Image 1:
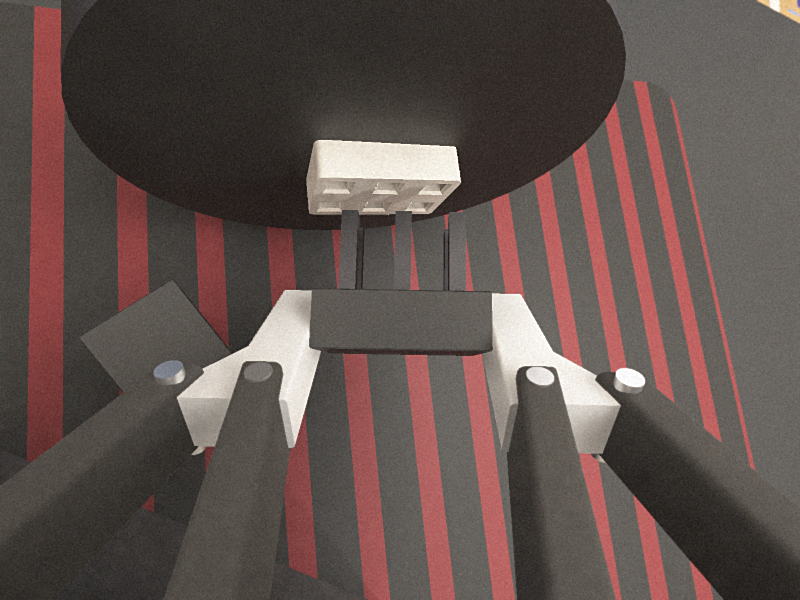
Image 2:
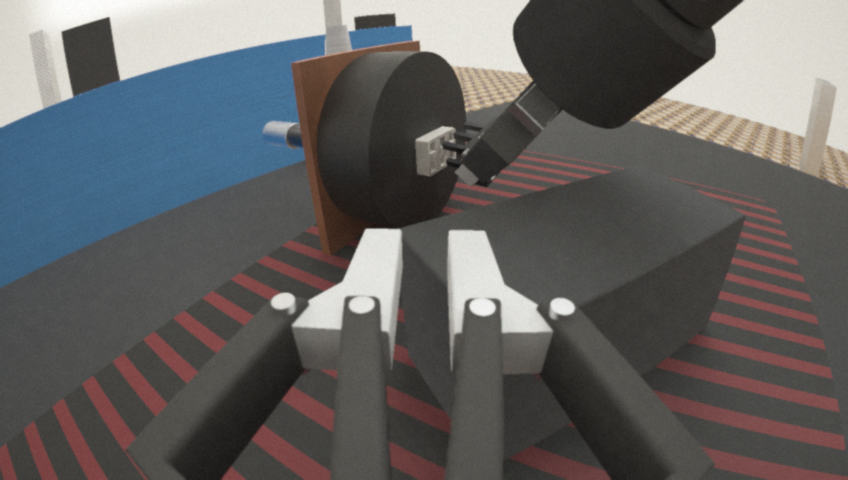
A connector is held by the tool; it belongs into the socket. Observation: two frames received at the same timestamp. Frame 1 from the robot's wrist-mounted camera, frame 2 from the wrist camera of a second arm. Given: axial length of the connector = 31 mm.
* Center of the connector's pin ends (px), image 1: (403, 222)
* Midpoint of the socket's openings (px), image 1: (382, 198)
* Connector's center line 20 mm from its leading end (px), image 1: (402, 305)
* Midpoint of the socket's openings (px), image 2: (442, 151)
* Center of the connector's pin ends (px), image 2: (456, 143)
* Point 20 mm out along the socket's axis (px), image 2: (471, 155)
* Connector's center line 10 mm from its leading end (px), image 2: (470, 145)
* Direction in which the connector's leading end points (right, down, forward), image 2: [-0.78, -0.30, 0.54]
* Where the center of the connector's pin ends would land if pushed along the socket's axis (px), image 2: (444, 141)
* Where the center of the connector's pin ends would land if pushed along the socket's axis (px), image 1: (400, 189)

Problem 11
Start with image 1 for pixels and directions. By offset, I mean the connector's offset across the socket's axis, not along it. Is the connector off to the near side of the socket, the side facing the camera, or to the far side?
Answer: near

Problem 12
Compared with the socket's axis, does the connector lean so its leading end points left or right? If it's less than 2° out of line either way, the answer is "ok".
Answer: Right

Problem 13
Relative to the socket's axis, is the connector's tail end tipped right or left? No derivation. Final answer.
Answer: Left

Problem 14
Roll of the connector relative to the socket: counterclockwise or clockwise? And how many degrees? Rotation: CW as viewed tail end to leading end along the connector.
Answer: 17.6° counterclockwise

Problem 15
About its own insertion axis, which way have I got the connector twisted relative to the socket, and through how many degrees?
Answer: Counterclockwise, through 17.6 degrees.

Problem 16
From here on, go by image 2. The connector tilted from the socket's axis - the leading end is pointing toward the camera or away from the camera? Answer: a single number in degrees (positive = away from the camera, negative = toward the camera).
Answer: 6.6

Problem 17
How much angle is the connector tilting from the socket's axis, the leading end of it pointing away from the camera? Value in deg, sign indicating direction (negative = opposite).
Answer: 6.6
